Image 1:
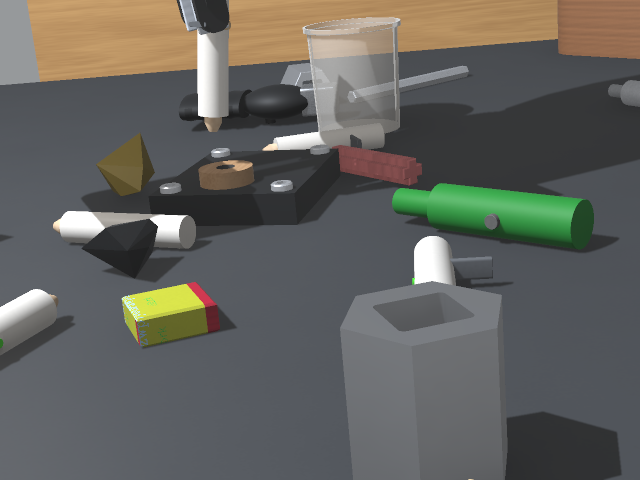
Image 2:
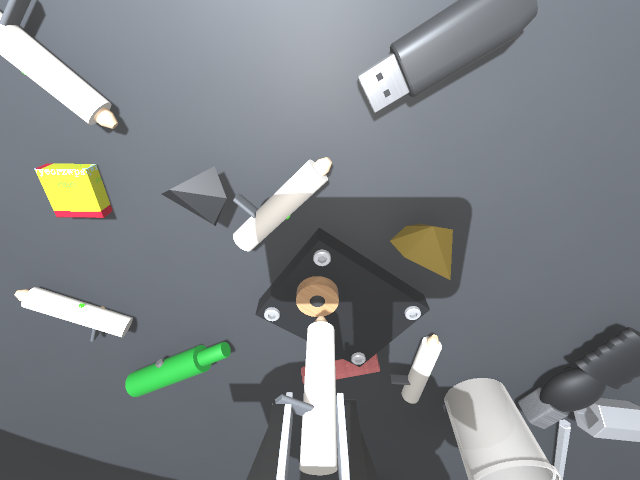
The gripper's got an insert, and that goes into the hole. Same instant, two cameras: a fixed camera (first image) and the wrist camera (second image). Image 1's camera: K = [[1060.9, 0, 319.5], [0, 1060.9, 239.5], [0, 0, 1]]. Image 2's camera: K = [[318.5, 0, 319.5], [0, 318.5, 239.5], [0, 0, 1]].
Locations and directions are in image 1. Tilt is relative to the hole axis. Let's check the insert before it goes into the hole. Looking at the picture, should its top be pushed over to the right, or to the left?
Left
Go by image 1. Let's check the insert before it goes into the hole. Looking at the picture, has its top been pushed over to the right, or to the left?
Right
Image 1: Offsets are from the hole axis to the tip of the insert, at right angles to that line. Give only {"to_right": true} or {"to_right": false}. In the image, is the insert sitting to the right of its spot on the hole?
{"to_right": false}
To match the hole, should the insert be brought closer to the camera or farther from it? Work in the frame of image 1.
Closer
